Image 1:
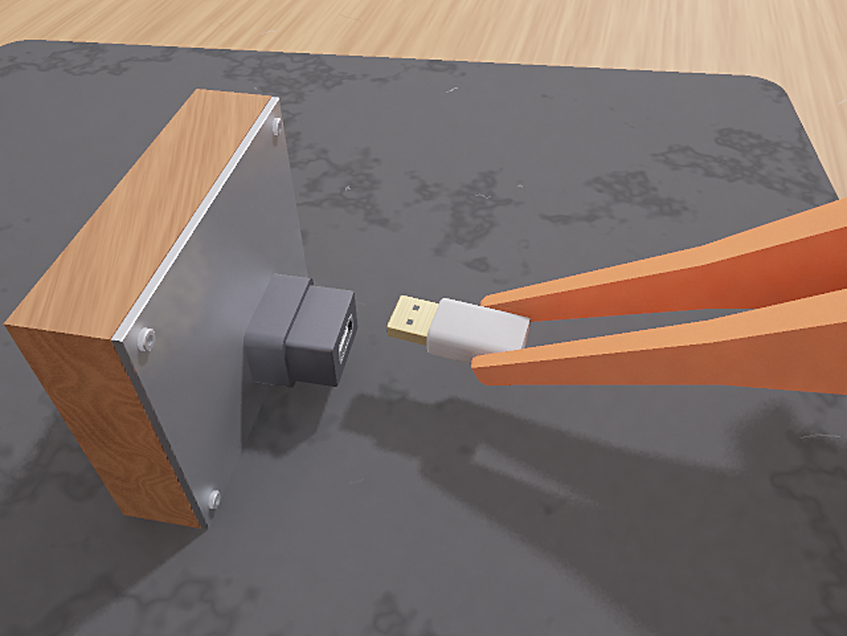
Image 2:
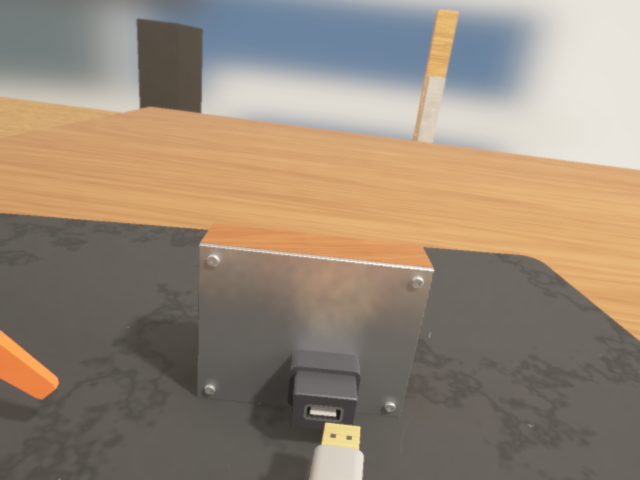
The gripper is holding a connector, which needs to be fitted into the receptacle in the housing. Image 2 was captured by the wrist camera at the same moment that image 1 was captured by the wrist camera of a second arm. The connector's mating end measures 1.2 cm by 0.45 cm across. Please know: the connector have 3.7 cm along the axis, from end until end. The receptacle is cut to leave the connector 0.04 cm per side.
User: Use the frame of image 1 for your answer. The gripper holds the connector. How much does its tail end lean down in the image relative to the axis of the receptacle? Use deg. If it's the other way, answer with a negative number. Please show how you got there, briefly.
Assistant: Tip at x=394, y=315
30 mm back along its center line: x=497, y=340
If it were straight, that would be at x=500, y=329
The difference has a component of 11.2 px down in the image
At about 3.66 px/mm, that's 11.2 / 3.66 = 3.1 mm
Its tail end leans asin(3.1 / 30) = 6° that way, so its tip points up in the image
Answer: 6

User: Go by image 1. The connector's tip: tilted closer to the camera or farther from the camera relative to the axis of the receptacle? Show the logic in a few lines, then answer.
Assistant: If it were straight, the connector would be seen about 80° from end-on
It's seen about 75° from end-on
Its tail end leans 80 - 75 = 5° closer to the camera, so its tip points farther from the camera
Answer: farther

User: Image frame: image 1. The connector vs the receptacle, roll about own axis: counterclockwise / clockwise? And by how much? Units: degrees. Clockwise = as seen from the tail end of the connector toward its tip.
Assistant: 6 degrees counterclockwise

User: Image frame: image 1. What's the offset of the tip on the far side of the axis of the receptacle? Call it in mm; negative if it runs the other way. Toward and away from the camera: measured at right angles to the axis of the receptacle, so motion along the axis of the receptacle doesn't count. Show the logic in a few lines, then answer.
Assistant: Image 1: tip at x=394, y=315, receptacle at x=346, y=338
Image 2: tip at x=342, y=429, receptacle at x=323, y=413
Let g be the gap along the axis, d the offset away from image 1's camera, and s the offset downward in image 1
s ≈ -8.4 mm
In image 1 it looks 12.4 mm out along the axis: 0.97 g + 0.23 d = 12.4
In image 2 it looks 6.6 mm across the axis (right is positive): 0.58 d - 0.81 s = 6.6
Solving: g = 12.9 mm, d = -0.4 mm
Answer: -0.4
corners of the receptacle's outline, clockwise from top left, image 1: x=351, y=316, x=352, y=328, x=340, y=361, x=339, y=349
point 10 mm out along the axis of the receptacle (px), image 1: x=380, y=343
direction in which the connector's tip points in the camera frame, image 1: [-0.95, -0.23, 0.22]
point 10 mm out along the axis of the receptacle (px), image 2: x=323, y=434
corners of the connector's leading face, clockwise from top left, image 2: x=325, y=422, x=360, y=426, x=359, y=436, x=325, y=432
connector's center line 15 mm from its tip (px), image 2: x=337, y=465
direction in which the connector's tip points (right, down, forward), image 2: [0.14, -0.36, 0.92]
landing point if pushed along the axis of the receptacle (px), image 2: x=341, y=402
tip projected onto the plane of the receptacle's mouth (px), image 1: x=349, y=309
